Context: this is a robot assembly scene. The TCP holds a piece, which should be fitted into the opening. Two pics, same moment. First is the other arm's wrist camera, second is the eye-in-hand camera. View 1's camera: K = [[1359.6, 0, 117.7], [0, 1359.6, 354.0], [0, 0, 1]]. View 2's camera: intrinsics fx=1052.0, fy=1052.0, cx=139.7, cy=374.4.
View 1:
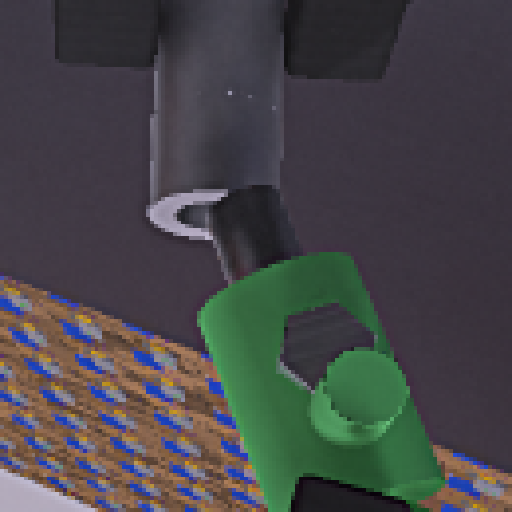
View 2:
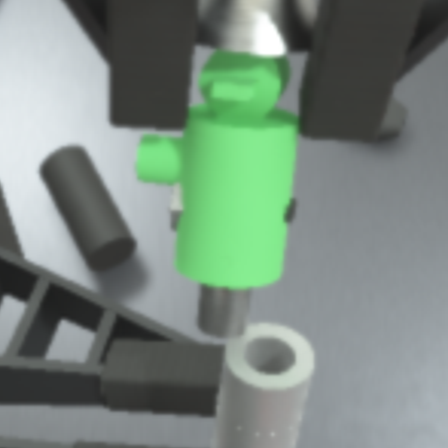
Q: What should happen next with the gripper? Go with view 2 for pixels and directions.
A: Swing the piece's rear end 3° right and 21° towards the camera, pivoting on its tip. Move the piece 7.4 mm right and 2.3 mm towards the camera. Then guide it straight in.
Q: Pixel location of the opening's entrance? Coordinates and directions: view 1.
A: x=213, y=216
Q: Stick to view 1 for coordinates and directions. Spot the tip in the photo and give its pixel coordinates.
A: x=241, y=204
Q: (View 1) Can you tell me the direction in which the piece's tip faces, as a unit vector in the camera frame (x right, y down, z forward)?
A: [-0.31, -0.90, 0.31]
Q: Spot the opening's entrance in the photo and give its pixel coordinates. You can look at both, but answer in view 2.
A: x=269, y=355
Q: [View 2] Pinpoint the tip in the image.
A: x=221, y=328
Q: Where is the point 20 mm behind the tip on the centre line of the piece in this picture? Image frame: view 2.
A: x=234, y=194
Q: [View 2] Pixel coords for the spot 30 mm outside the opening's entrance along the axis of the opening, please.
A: x=300, y=188
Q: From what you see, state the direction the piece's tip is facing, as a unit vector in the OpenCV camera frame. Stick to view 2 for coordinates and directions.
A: [-0.05, 0.89, 0.45]
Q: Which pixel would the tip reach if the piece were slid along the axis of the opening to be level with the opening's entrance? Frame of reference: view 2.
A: x=220, y=336
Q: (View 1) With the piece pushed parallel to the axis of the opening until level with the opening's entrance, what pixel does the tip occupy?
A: x=241, y=187
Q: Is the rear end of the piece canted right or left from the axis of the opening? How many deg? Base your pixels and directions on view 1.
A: 21° right
